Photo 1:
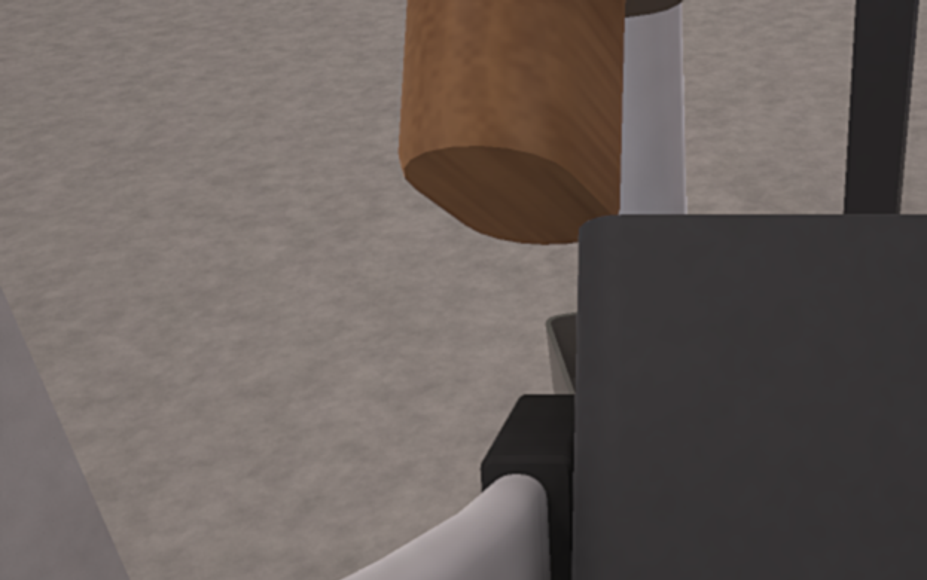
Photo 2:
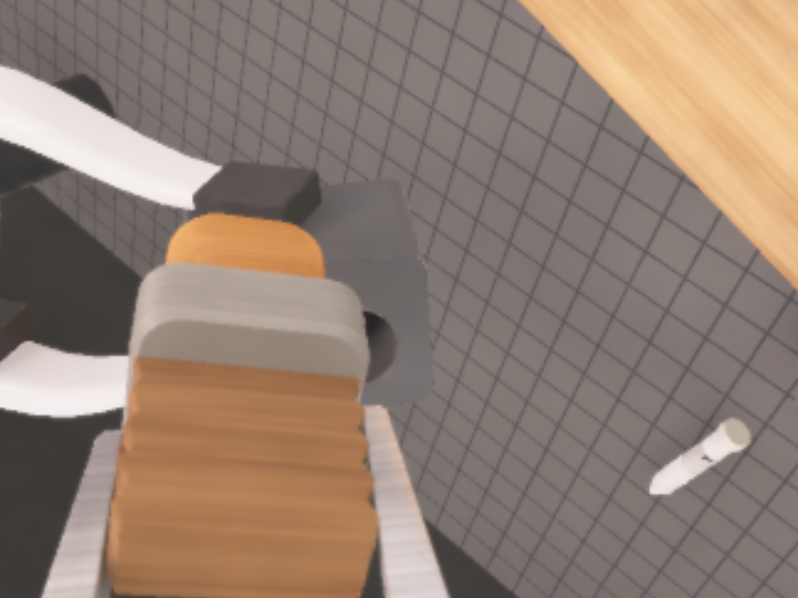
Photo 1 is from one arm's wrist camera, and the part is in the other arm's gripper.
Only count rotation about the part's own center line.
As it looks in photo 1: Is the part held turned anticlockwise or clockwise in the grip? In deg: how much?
13.4° anticlockwise
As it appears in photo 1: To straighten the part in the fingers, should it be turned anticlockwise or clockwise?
Clockwise
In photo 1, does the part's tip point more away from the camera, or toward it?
Toward
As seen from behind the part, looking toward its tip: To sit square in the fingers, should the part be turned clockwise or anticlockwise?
Anticlockwise
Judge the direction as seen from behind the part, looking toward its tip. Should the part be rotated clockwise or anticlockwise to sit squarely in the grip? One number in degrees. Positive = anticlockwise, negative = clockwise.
13.4
